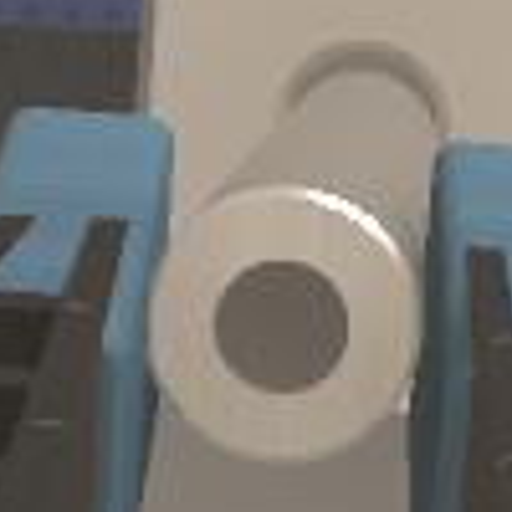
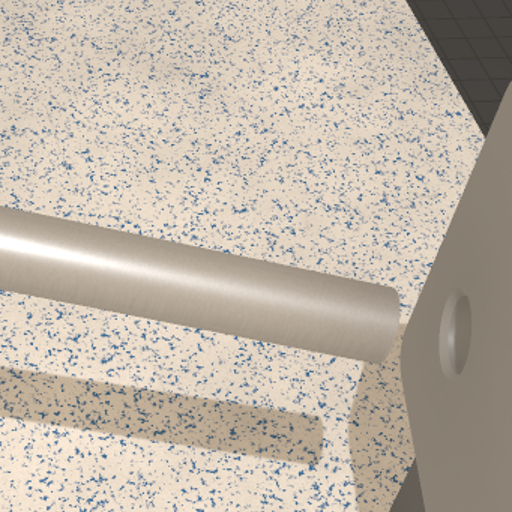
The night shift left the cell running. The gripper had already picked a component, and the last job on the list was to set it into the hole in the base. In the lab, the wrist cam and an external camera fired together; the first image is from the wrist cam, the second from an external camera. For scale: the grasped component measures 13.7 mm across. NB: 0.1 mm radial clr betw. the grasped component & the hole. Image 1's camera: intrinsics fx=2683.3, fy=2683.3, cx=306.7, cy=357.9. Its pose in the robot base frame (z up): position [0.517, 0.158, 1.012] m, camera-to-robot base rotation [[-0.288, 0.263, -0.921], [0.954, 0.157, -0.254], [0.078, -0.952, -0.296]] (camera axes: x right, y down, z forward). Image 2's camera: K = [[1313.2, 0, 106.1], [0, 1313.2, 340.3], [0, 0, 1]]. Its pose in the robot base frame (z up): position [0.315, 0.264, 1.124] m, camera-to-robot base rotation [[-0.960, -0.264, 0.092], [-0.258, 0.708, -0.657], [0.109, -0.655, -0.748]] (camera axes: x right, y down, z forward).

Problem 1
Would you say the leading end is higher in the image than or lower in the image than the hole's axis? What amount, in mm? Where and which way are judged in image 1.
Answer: higher, 0.8 mm

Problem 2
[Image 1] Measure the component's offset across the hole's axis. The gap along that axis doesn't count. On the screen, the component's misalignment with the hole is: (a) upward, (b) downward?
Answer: (a) upward

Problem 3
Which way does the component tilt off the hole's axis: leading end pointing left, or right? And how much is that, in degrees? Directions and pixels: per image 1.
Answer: right, 1°

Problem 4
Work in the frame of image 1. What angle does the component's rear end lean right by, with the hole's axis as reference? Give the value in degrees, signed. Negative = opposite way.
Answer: -1

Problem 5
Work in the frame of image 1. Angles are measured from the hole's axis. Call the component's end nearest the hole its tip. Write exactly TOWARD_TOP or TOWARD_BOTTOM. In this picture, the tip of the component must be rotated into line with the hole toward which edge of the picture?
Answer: TOWARD_TOP
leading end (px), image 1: x=360, y=148
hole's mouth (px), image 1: x=361, y=126
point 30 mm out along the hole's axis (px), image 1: x=354, y=202
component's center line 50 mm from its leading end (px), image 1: x=335, y=204
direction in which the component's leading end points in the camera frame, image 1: [0.05, -0.16, 0.99]
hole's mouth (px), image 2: x=454, y=334
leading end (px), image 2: x=383, y=325
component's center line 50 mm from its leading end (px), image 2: x=106, y=269
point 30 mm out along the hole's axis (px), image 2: x=287, y=320
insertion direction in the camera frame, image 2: [0.99, 0.08, 0.08]
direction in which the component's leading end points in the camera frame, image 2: [0.97, 0.19, 0.16]
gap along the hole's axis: 13.0 mm
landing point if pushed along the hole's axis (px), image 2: x=456, y=331
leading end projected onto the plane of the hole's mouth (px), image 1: x=363, y=118

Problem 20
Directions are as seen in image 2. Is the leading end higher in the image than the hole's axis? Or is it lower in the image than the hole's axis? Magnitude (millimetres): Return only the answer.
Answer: higher, 0.5 mm

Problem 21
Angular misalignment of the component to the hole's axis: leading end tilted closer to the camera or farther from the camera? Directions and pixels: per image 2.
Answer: farther
